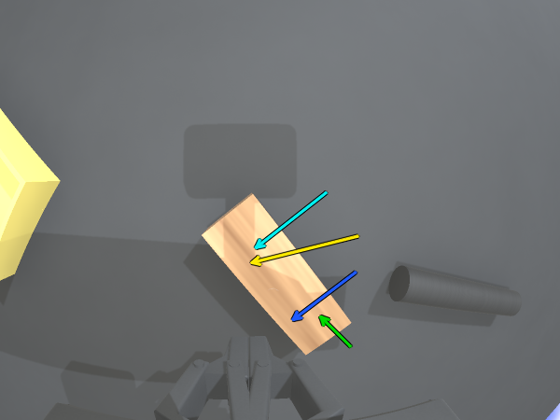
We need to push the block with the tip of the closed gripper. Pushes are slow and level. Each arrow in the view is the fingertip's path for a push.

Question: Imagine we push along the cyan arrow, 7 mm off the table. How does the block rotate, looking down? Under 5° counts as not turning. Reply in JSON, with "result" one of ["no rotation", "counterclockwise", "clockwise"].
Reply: {"result": "counterclockwise"}
